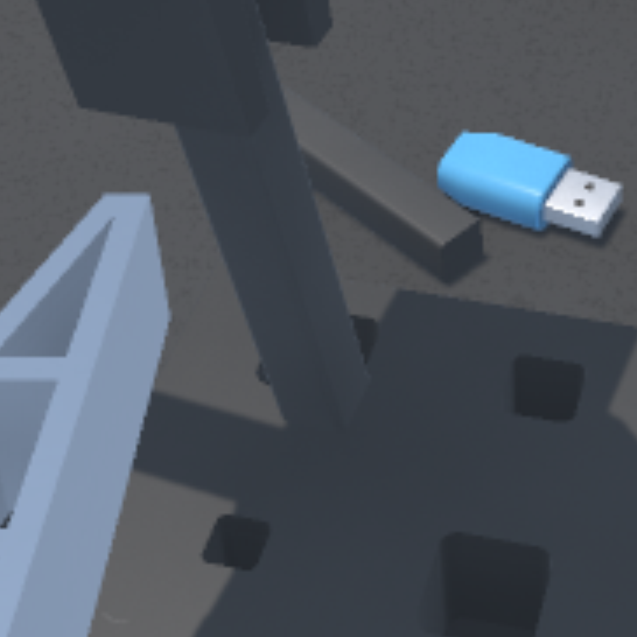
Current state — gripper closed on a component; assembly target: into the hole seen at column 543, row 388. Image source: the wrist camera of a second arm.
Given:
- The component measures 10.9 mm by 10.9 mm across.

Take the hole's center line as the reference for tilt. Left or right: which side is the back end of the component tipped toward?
Left
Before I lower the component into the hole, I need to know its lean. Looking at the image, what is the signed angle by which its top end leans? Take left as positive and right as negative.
6°
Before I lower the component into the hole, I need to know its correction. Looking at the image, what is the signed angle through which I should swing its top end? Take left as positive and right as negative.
-6°
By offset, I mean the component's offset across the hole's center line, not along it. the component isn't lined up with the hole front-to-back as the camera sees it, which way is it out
forward, toward the camera
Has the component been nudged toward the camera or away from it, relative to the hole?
Toward it
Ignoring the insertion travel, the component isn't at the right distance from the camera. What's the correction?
Move it farther from the camera.
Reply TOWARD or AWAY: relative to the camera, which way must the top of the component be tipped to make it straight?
AWAY
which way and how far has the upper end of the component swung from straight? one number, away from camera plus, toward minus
-5°
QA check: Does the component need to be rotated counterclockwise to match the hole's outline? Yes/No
Yes
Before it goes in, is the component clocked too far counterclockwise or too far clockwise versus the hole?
clockwise
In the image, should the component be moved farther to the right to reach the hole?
Yes
